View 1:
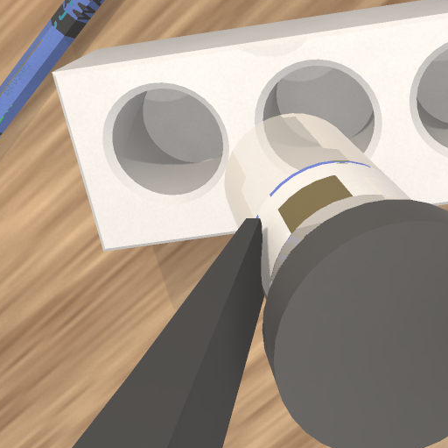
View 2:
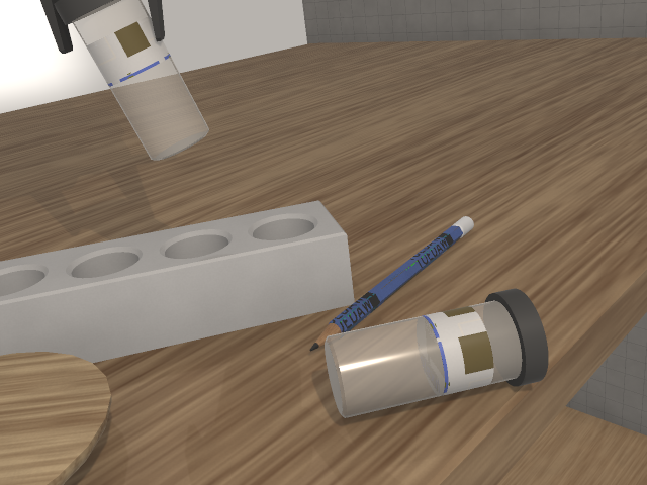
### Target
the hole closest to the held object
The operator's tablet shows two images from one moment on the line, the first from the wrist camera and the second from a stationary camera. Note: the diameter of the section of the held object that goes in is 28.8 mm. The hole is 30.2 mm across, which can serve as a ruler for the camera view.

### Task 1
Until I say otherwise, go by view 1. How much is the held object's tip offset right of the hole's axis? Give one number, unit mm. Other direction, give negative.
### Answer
-2.2

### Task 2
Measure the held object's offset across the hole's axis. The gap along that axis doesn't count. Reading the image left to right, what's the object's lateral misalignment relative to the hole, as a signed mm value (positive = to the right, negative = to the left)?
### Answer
-2.2 mm

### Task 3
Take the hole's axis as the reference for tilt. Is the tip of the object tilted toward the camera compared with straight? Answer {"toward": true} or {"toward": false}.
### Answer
{"toward": false}

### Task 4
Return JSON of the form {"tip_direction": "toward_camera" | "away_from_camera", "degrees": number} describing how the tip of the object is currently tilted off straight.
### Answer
{"tip_direction": "away_from_camera", "degrees": 6}

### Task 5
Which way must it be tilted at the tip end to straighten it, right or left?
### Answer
right

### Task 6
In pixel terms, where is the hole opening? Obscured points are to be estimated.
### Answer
(318, 123)

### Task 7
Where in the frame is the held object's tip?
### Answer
(292, 178)

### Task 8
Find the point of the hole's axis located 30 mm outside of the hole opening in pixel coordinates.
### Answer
(309, 156)

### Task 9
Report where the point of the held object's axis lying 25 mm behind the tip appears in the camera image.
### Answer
(319, 219)

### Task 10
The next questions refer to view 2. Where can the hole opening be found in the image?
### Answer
(196, 243)

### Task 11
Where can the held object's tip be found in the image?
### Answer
(181, 145)

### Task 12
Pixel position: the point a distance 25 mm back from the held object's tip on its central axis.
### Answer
(152, 94)

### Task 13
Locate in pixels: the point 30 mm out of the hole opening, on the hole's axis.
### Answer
(183, 182)

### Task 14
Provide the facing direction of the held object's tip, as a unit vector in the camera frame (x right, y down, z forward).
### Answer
[0.40, 0.83, 0.38]

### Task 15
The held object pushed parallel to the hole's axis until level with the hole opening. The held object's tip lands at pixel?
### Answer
(200, 242)

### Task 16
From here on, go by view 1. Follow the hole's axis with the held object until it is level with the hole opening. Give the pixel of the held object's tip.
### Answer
(309, 122)
